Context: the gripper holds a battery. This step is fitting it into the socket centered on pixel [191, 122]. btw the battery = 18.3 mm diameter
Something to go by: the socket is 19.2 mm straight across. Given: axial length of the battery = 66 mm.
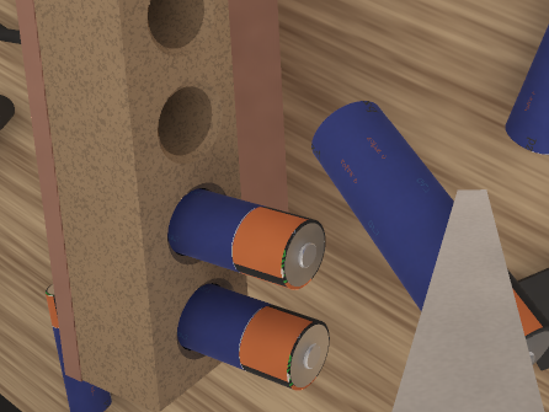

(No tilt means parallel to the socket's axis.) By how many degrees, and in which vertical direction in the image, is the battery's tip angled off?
33.0° up
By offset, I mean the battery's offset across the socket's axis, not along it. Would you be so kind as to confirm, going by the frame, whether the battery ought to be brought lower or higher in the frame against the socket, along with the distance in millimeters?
Lower, 6.0 mm
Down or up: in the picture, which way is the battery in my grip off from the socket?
up
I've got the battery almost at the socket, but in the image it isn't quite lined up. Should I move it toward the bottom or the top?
bottom
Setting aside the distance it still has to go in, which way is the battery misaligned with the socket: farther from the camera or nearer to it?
Nearer
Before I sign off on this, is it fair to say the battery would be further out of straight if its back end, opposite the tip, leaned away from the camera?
No
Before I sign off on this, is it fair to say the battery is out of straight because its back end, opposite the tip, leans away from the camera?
No
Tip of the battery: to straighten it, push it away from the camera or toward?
Toward
